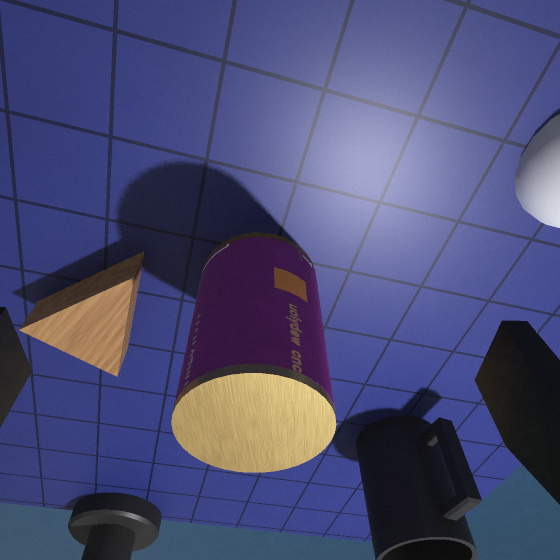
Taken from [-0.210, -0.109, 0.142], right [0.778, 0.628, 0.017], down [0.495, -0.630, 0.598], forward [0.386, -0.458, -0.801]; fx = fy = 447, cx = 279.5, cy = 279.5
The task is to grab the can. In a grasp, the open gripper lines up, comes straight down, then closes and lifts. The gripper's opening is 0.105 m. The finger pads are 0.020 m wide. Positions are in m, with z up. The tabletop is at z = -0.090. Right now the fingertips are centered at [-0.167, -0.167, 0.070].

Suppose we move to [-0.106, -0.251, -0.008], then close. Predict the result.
It's held firmly, and lifts cleanly.

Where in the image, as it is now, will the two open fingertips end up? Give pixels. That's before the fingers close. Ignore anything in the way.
[153, 380] and [361, 384]
